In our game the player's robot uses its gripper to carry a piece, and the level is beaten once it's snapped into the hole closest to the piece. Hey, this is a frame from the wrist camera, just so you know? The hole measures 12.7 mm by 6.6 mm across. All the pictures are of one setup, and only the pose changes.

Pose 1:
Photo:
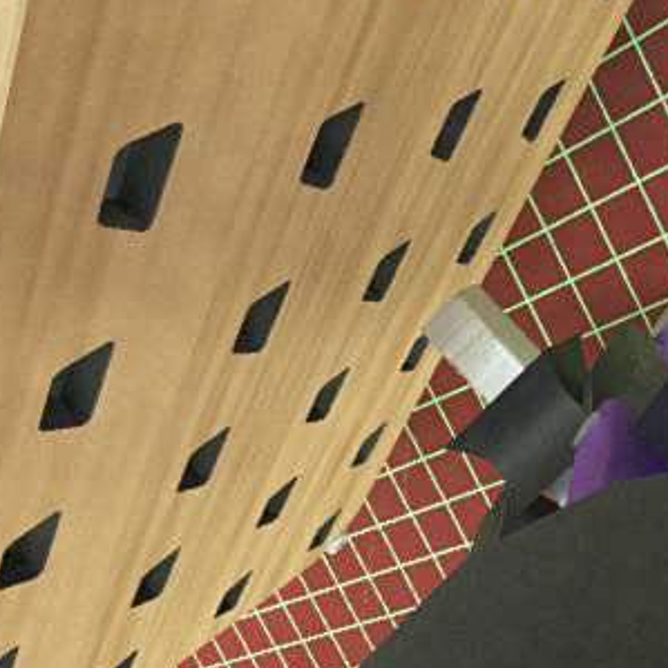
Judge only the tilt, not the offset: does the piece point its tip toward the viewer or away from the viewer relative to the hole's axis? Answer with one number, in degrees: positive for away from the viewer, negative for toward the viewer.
-7
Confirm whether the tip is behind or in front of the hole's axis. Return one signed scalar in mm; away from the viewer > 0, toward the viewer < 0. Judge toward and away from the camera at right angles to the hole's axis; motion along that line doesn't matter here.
0
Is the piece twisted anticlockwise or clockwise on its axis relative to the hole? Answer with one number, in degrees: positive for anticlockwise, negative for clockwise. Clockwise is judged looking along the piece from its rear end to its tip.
-16
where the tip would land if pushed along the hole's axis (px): (390, 267)

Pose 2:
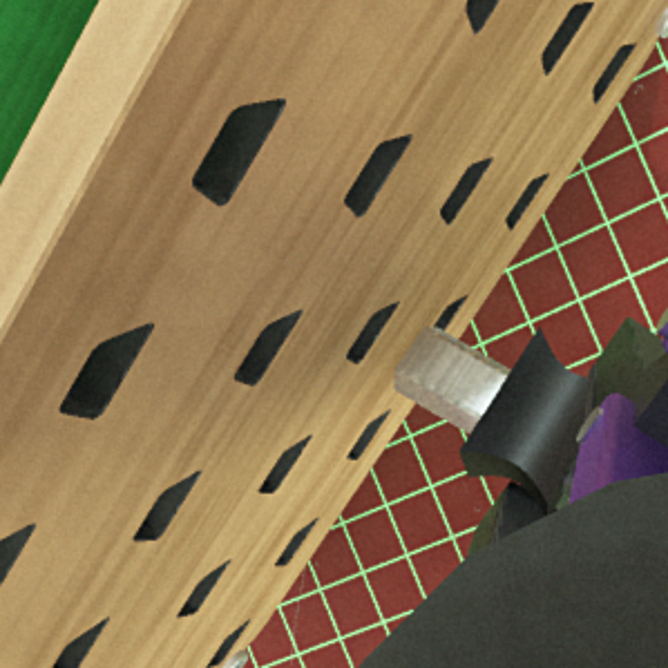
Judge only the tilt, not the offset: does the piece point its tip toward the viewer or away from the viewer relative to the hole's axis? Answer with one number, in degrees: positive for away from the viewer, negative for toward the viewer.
-2
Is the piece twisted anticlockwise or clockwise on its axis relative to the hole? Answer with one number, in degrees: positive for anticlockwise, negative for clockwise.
-30
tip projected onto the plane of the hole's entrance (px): (376, 323)

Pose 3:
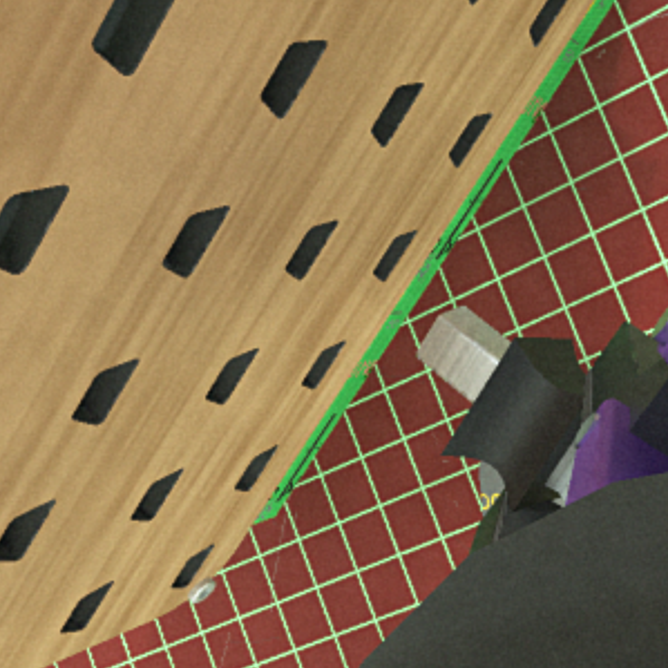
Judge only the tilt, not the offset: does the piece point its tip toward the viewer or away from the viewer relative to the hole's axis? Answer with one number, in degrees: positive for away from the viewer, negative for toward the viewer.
6
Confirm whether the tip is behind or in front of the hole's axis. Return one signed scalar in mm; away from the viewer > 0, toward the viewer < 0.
2
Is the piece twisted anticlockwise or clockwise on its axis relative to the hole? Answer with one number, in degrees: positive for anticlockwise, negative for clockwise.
0
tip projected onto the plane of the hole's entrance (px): (324, 241)

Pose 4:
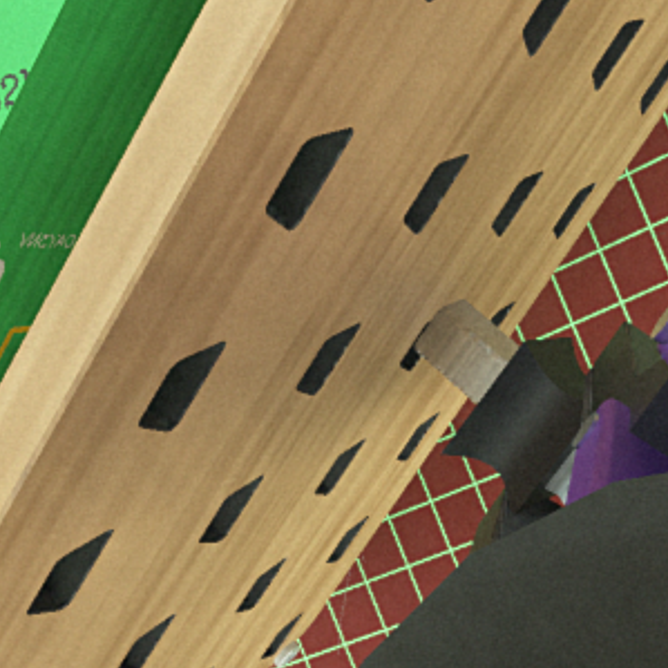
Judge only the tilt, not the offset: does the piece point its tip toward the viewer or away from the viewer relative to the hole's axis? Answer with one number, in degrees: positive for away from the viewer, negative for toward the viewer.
2
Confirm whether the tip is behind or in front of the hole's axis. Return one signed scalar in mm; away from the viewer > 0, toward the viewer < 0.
-1
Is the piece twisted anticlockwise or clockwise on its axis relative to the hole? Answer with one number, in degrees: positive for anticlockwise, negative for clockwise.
-3
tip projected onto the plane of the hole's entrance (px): (433, 325)

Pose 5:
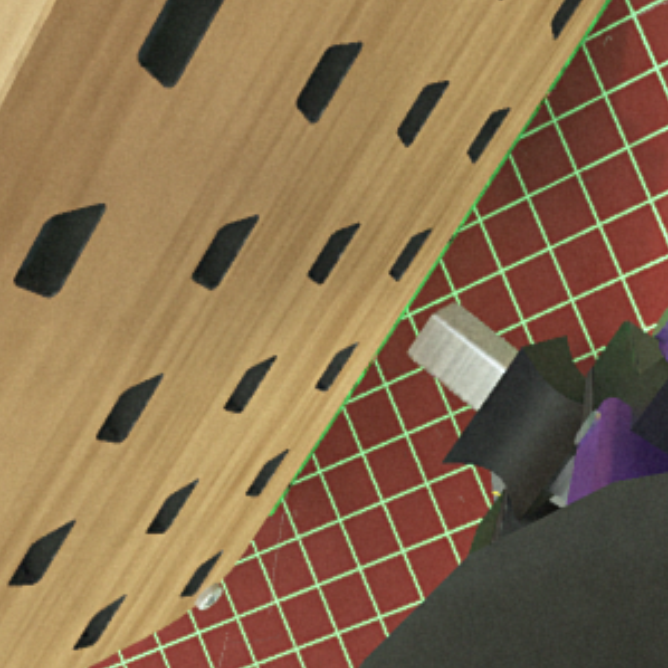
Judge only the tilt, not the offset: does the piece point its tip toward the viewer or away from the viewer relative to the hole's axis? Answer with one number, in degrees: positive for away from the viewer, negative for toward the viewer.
0
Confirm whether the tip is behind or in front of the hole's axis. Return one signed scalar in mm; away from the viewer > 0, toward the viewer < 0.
0
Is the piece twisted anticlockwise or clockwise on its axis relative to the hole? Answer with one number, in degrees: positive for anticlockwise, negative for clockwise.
0
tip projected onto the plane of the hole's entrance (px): (331, 254)

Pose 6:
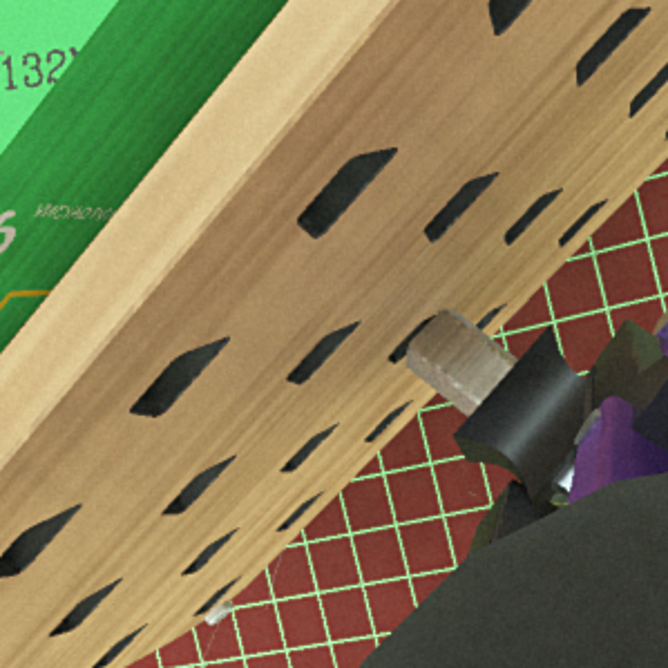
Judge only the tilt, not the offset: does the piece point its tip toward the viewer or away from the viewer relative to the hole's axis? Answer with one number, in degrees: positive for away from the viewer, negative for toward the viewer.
4
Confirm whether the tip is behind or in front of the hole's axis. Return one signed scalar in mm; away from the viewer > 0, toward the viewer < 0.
-1
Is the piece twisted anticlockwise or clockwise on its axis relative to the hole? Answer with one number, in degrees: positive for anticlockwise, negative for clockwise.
-28
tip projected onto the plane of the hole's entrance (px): (424, 327)

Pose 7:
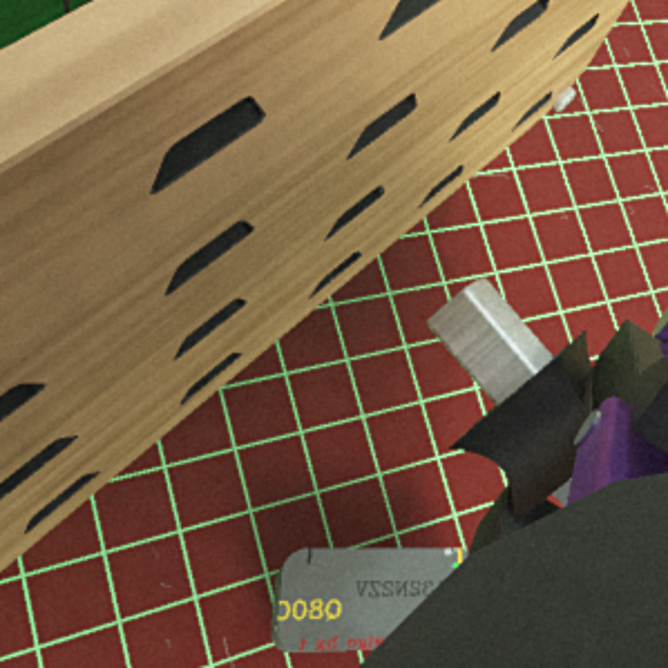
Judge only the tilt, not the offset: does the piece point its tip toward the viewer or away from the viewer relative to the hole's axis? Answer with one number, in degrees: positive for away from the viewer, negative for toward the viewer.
1
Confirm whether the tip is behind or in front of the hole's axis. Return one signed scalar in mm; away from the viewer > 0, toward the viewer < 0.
-2
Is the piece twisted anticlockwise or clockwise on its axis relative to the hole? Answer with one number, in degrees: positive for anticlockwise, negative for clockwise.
41
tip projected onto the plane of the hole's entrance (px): (353, 208)

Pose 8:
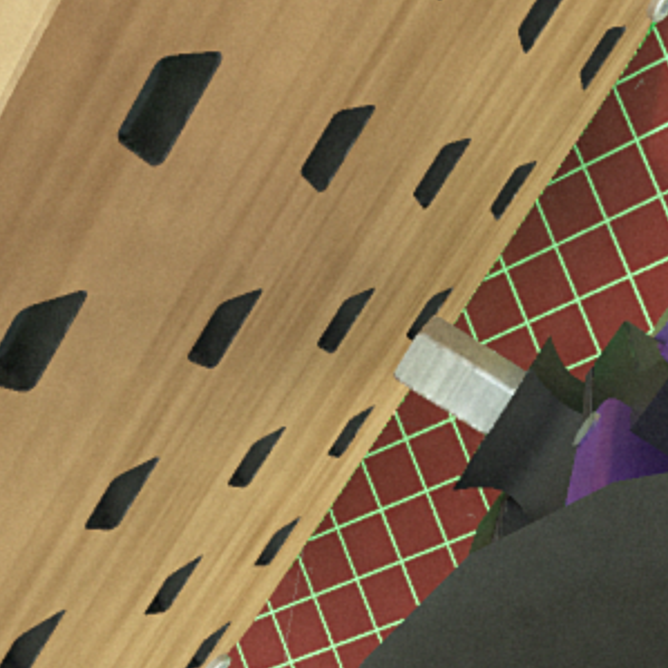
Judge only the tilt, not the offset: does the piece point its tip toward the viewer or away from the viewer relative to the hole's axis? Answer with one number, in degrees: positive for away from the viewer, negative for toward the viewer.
-14
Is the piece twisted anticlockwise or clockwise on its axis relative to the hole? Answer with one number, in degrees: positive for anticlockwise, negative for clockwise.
0
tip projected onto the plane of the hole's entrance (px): (356, 305)
